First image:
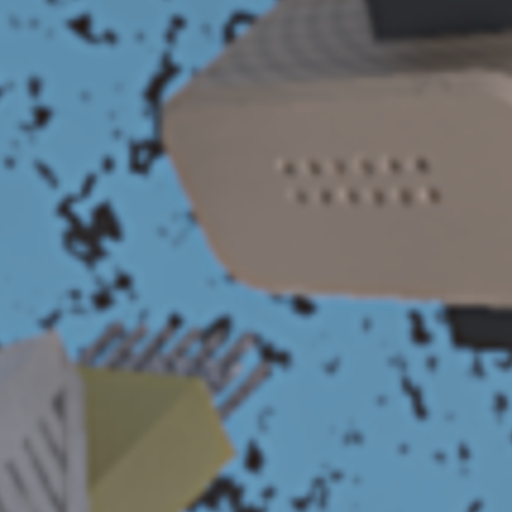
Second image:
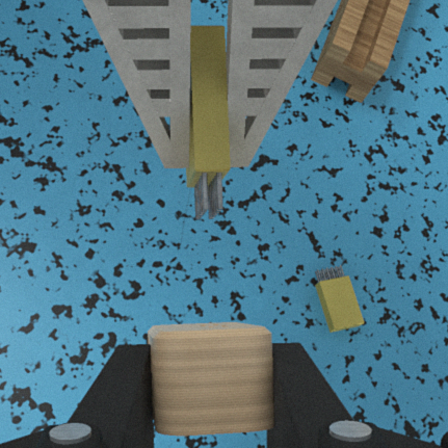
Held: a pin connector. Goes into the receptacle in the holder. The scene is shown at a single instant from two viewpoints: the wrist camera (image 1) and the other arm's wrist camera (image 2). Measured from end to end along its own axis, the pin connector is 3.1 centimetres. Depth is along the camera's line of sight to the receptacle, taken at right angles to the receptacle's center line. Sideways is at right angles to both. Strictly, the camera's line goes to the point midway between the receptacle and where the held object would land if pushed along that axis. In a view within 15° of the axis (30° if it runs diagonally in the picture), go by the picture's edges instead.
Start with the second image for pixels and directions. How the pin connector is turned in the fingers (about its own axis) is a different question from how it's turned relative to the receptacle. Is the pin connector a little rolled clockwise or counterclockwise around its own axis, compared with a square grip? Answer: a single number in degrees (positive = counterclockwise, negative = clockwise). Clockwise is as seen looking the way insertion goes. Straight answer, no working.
3
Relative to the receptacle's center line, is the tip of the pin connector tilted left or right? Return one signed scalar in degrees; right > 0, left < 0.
0
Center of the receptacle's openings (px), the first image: (355, 181)
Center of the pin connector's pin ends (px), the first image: (190, 346)
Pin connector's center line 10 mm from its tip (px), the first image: (99, 437)
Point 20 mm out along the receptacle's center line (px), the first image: (193, 343)
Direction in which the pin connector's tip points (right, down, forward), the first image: [0.62, -0.60, 0.50]
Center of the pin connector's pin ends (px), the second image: (208, 214)
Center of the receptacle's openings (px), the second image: (212, 325)
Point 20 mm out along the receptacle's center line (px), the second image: (208, 216)
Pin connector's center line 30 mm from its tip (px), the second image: (202, 51)
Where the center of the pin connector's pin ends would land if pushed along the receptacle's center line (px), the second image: (212, 325)
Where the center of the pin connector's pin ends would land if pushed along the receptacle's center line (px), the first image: (355, 181)
